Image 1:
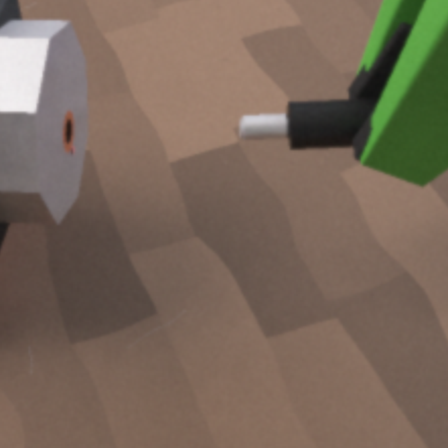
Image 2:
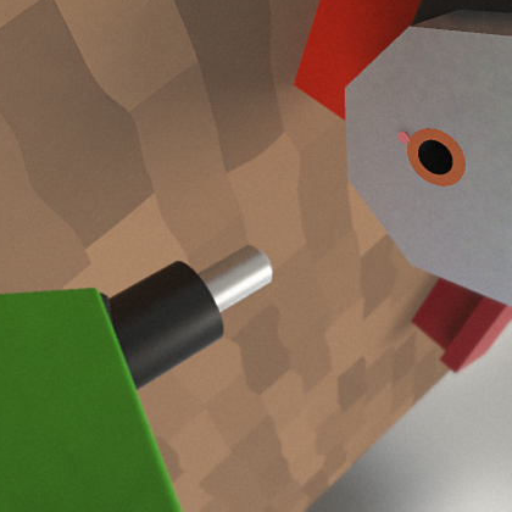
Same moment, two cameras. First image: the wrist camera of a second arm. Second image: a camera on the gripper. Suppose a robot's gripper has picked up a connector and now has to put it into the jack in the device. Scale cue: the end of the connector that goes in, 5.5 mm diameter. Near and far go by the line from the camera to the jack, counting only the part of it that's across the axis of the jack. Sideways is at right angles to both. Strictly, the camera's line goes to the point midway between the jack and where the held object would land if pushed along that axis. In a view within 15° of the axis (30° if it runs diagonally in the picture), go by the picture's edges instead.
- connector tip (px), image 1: (240, 128)
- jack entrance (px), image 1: (68, 131)
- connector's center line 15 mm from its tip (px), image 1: (307, 125)
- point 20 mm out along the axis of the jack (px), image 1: (154, 134)
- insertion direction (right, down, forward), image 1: [-0.98, -0.03, 0.18]
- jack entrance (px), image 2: (435, 157)
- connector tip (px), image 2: (262, 260)
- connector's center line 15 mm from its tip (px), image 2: (171, 314)
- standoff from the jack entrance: 39.3 mm
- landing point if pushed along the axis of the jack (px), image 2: (435, 171)
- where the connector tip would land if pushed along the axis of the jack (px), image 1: (70, 121)

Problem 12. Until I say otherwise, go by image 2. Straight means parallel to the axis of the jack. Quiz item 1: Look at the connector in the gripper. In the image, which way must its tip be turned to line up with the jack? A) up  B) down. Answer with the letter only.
B

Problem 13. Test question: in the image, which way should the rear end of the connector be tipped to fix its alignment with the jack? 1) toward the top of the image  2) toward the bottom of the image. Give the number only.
1

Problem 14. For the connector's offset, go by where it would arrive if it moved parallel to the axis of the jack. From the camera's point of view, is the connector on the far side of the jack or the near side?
The far side

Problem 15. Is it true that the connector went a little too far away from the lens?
Yes

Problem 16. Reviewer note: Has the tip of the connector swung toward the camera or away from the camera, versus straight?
The tip has swung 10° toward the camera.

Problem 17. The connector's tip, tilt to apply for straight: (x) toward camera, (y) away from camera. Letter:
y

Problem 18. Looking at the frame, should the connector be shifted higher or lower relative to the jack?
Higher

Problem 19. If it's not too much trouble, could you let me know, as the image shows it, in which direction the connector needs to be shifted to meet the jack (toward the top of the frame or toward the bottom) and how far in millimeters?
Toward the top of the frame, 1.9 mm

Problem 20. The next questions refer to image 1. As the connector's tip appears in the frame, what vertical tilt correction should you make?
Tip tilted up

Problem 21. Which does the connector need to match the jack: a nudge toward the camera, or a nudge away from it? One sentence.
It needs a nudge toward the camera.

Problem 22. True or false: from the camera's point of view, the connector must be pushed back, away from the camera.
False
